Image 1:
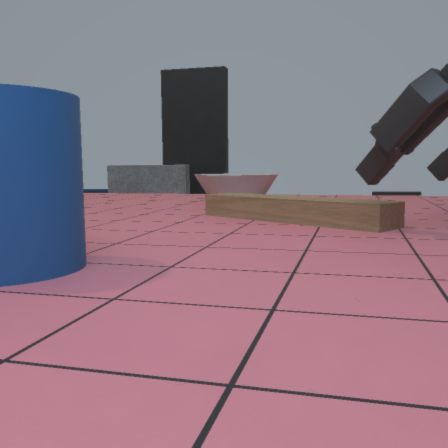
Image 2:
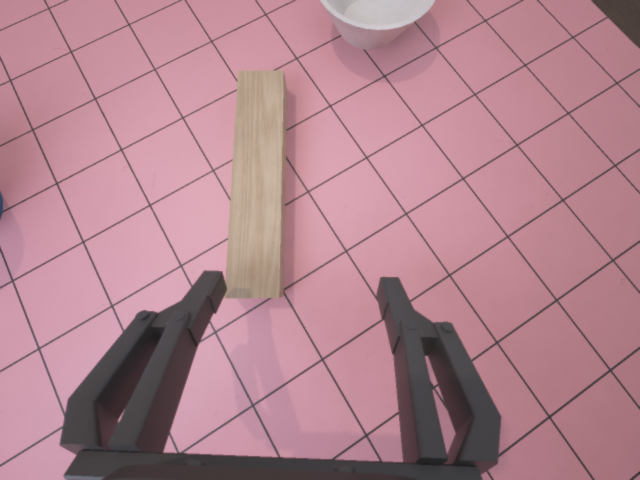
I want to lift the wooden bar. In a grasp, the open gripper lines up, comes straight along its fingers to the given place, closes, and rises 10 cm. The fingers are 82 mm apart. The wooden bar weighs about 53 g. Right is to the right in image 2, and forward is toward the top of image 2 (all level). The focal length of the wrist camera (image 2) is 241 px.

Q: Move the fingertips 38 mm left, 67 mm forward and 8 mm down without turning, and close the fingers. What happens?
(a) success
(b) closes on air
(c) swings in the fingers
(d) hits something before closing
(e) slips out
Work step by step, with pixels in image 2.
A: Open fingertips: (176, 170) and (308, 174)
Their height above the table: 26 mm
Way in: clear.
Between the pads: nothing. They close 5 mm short of it.
Answer: b
